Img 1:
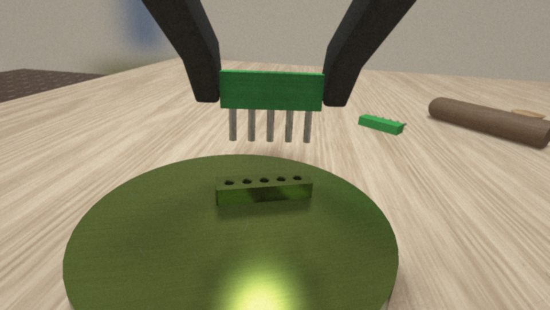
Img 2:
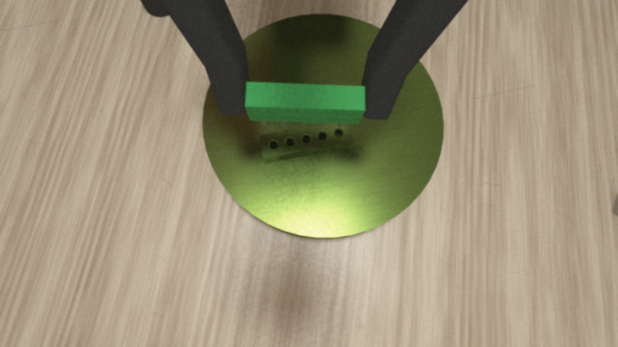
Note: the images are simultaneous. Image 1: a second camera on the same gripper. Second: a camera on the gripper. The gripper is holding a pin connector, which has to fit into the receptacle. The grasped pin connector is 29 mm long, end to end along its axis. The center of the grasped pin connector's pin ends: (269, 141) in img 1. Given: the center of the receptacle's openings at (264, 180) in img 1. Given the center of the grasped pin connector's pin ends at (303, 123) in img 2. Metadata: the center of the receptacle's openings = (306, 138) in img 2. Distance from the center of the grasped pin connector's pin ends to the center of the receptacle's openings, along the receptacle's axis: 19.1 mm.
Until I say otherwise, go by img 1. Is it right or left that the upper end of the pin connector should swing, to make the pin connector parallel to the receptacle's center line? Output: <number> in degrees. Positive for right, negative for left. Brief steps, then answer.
Leading end at (269, 141)
20 mm back along its center line: (271, 94)
If it were straight, that would be at (272, 95)
The difference has a component of 0.8 px left
At about 2.44 px/mm, that's 0.8 / 2.44 = 0.3 mm
Its upper end leans asin(0.3 / 20) = 1° that way, so its leading end points right
So: +1
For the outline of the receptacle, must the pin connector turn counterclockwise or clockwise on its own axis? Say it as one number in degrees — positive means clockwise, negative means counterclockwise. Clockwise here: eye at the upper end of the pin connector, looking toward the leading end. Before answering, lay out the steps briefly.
Across its leading end, its midline runs from (229, 139) to (309, 142)
Matched to the receptacle, that would run from (229, 142) to (307, 139)
So it's rolled about 12° clockwise
So: -12
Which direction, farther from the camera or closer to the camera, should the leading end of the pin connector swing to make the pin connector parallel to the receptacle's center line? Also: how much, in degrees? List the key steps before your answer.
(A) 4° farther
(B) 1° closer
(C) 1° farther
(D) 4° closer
If it were straight, the pin connector would be seen about 69° from end-on
It's seen about 73° from end-on
Its upper end leans 73 - 69 = 4° farther from the camera, so its leading end points closer to the camera
So: A
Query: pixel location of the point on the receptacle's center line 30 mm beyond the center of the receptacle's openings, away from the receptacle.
(267, 116)
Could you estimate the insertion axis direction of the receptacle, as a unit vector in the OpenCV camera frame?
[-0.05, 0.91, 0.40]
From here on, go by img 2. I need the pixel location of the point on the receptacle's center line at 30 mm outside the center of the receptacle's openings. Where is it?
(308, 111)
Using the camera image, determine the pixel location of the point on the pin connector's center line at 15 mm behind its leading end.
(304, 110)
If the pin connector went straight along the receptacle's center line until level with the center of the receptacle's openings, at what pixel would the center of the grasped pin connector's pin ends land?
(302, 139)
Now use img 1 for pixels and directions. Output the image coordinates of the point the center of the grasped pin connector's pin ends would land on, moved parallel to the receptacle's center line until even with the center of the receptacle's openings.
(267, 179)
